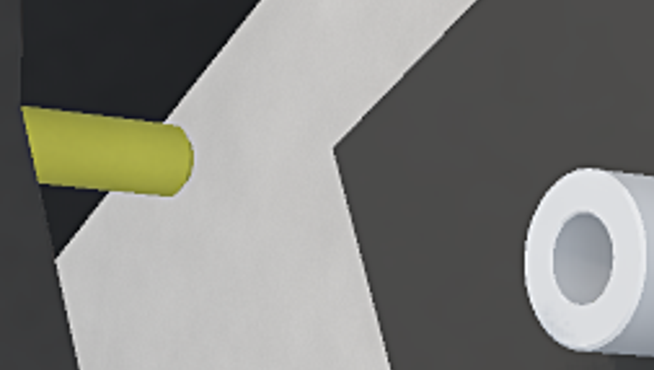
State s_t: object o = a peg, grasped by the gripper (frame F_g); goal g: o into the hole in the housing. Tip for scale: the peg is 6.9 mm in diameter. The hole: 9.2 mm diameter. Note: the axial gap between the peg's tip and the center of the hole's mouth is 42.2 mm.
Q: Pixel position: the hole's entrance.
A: x=580, y=258
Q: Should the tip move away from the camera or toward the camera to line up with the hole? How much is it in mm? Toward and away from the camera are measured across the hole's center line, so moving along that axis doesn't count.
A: 7.7 mm toward
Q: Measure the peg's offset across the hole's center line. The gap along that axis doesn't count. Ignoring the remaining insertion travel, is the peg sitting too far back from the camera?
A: Yes.
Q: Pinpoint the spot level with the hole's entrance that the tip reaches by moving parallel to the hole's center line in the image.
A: x=535, y=203
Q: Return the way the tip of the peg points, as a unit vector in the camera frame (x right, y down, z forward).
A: [0.89, 0.14, 0.43]
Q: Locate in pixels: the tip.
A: x=182, y=162
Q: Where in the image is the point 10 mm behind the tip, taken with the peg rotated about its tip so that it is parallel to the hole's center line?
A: x=88, y=151
